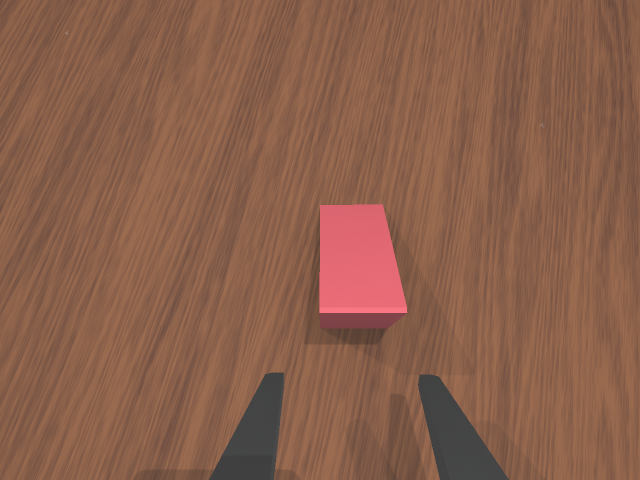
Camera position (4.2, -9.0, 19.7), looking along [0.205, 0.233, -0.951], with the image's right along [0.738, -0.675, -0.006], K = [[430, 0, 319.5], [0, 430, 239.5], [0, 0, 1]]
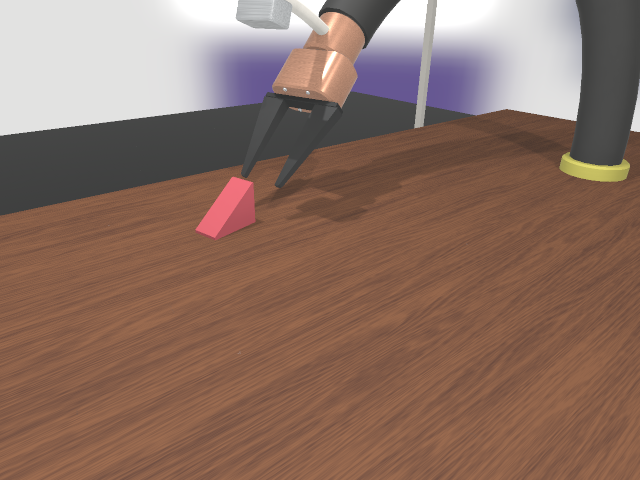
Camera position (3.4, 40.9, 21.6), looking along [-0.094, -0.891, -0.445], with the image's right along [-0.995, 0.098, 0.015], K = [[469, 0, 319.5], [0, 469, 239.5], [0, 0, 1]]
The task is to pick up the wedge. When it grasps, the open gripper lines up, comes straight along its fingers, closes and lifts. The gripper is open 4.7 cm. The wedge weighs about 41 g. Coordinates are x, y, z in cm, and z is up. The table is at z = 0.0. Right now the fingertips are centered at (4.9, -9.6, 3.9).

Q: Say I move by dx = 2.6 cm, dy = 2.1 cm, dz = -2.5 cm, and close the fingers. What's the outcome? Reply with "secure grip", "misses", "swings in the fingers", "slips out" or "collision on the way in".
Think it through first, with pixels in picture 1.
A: Open fingertips: (302, 296) and (412, 297)
Their height above the table: 1.4 cm
Way in: clear.
The fingers overlap it by 2.0 cm from their tips.
Width at the pads: 2.9 cm
Once gripped, the pads press on it head-on.
Weight: about 41 g
Center of mass: (355, 274)
The pads can hold that.
Answer: secure grip
